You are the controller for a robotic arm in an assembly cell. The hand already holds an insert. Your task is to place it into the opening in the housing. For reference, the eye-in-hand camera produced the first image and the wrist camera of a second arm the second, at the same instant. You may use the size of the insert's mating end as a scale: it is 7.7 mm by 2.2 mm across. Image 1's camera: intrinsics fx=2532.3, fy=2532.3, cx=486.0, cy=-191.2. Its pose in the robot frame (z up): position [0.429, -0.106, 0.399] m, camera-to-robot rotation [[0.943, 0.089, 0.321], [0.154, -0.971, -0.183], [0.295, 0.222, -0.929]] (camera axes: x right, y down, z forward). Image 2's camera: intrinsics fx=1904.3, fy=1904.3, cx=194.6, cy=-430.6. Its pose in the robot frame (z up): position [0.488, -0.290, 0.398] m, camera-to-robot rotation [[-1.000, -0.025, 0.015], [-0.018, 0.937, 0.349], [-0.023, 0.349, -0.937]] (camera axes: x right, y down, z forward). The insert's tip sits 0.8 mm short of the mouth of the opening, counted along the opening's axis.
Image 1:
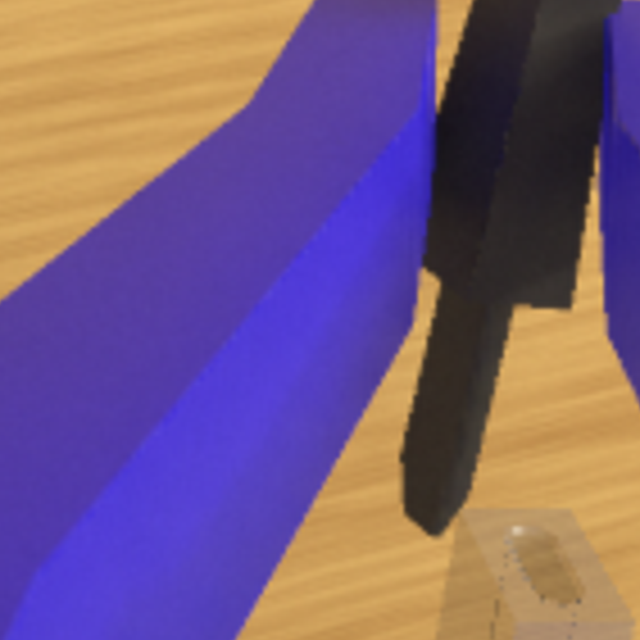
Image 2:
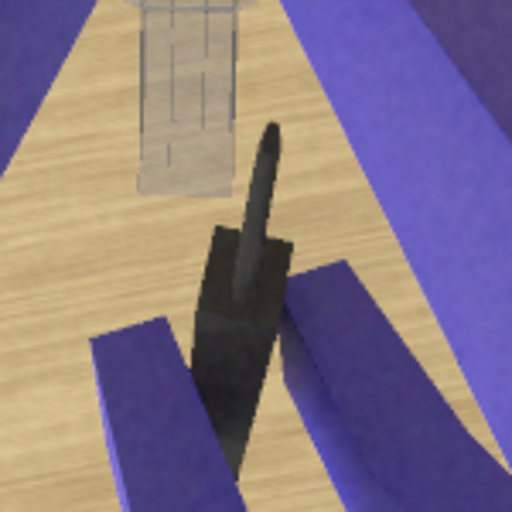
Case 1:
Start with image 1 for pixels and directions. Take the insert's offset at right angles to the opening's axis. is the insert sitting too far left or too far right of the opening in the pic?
too far left

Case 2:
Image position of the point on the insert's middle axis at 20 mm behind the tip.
(492, 229)

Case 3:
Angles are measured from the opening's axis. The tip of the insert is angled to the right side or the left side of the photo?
It is angled to the left side.

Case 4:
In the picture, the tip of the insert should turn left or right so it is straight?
right

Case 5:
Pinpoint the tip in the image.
(422, 523)

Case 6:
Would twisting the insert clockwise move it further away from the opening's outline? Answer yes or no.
No

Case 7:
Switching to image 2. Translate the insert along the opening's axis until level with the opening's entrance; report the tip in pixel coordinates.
(271, 129)

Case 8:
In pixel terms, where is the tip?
(271, 137)

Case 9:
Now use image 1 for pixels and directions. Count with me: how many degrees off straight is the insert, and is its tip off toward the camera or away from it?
9 degrees, toward the camera.

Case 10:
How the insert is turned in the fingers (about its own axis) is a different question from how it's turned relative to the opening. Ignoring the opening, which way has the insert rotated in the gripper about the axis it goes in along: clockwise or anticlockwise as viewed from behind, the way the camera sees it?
anticlockwise

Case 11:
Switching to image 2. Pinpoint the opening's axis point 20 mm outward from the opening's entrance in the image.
(182, 338)

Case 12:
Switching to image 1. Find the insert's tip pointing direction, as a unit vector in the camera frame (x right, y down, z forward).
[-0.23, 0.97, 0.07]

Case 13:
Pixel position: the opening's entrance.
(544, 563)

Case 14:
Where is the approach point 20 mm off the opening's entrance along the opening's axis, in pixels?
(599, 281)

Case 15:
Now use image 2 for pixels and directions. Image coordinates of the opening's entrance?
(186, 150)

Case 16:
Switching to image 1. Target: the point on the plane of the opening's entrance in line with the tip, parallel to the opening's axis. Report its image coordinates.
(420, 535)

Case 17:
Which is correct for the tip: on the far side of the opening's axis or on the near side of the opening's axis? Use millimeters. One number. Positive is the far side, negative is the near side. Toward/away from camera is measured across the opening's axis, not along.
0.3
